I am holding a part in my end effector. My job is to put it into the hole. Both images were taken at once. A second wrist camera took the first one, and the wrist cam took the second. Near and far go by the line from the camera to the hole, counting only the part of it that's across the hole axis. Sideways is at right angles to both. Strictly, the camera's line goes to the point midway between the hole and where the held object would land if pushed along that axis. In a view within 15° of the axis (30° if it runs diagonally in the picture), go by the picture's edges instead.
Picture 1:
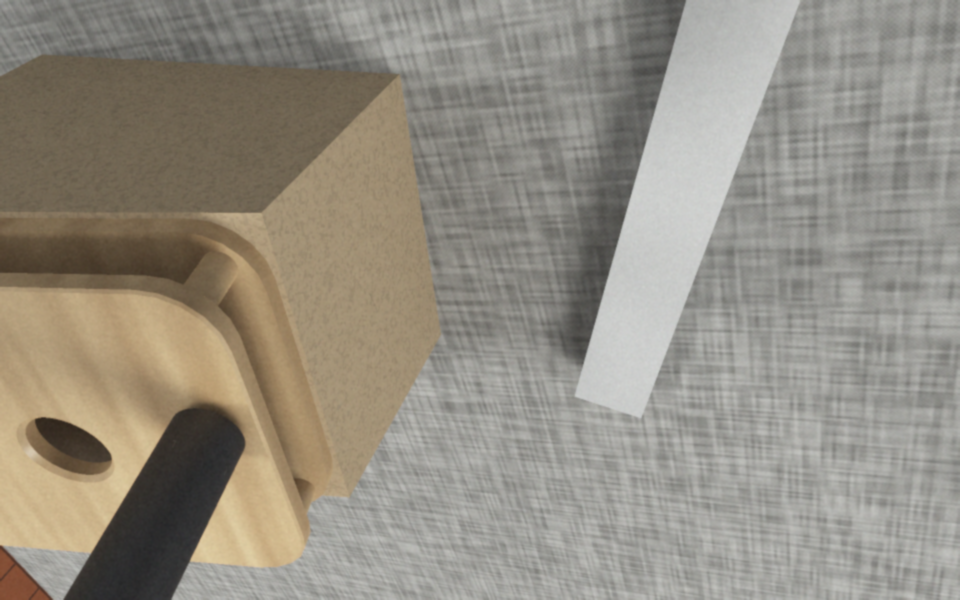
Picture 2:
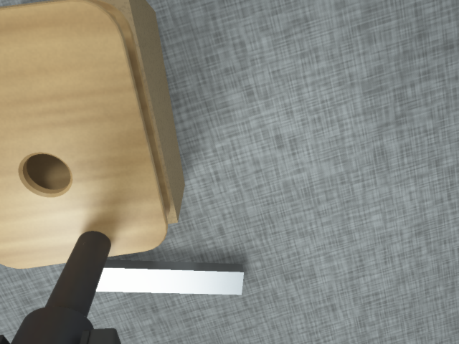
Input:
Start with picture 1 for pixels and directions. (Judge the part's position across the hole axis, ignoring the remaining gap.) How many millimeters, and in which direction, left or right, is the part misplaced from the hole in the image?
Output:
15.4 mm, right
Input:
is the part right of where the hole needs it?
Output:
yes
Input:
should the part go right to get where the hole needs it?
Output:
no
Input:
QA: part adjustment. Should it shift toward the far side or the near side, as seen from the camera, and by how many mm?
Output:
Far side, 21.8 mm
